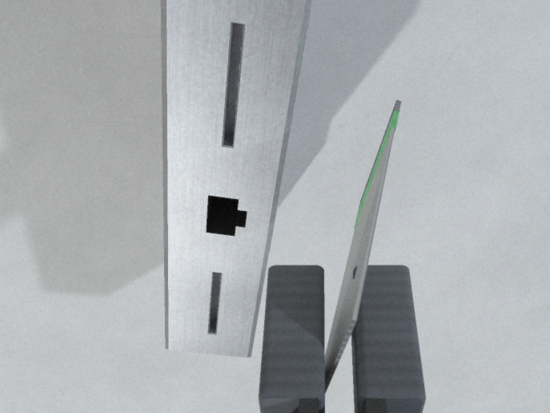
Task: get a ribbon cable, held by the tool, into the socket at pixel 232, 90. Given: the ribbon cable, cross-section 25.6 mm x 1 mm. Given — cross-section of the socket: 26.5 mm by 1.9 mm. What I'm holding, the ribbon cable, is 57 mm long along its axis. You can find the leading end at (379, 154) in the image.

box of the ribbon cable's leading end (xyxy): [360, 100, 401, 201]
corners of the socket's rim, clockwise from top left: (232, 23), (243, 25), (232, 147), (223, 145)
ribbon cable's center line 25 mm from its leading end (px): (362, 231)
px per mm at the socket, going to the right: 5.2
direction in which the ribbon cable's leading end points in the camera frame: [0.19, -0.68, 0.70]
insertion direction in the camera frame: [0.00, -0.74, 0.67]
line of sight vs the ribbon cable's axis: 33°
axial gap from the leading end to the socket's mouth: 2.2 mm
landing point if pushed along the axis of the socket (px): (378, 148)
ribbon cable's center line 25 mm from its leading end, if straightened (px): (388, 240)
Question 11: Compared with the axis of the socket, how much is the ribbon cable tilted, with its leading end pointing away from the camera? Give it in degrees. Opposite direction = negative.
4
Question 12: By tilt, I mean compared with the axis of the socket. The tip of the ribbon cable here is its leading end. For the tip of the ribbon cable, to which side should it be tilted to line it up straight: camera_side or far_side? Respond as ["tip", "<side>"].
["tip", "camera_side"]
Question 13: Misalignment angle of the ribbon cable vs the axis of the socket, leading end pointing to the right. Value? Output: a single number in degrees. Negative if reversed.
11
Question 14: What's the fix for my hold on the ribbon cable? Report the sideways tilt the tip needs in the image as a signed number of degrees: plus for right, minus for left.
-11°
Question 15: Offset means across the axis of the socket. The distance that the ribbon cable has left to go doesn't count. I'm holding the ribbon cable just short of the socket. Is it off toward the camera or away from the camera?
It's off away from the camera.
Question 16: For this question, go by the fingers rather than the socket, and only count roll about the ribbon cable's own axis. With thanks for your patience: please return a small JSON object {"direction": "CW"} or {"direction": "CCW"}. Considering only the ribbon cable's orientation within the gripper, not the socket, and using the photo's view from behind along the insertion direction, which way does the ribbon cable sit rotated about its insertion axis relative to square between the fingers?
{"direction": "CW"}
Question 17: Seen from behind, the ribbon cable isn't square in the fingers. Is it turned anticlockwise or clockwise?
clockwise
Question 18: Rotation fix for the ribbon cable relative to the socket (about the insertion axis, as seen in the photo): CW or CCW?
CCW
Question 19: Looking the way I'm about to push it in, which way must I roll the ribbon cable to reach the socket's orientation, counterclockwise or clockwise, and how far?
Counterclockwise, 2°.
